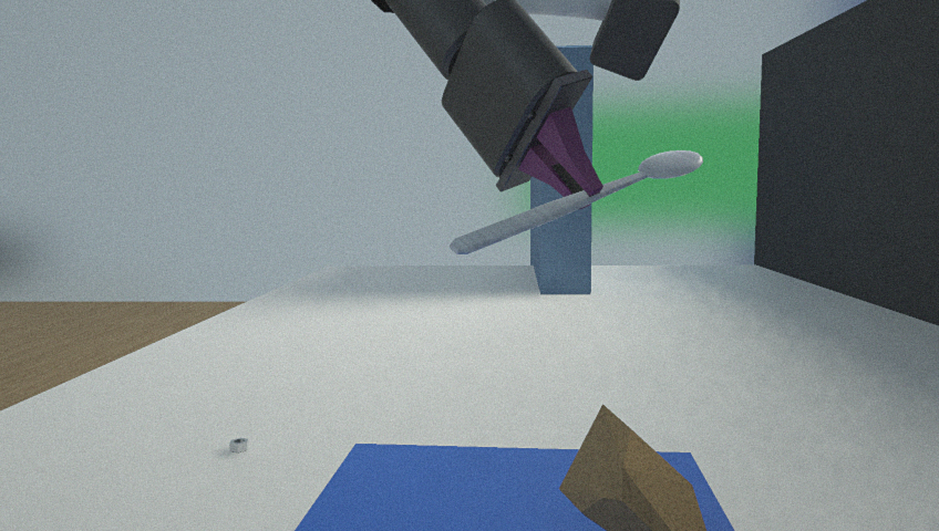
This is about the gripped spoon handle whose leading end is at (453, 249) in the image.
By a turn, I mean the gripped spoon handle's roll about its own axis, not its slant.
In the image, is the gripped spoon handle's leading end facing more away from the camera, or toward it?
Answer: toward
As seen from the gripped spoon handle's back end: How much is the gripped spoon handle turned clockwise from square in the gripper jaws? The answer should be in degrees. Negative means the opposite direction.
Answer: 31
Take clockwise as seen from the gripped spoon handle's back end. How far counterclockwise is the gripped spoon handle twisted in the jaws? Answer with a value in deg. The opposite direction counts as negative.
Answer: -31
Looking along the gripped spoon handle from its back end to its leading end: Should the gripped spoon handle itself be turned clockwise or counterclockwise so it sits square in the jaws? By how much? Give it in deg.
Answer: counterclockwise, 31°
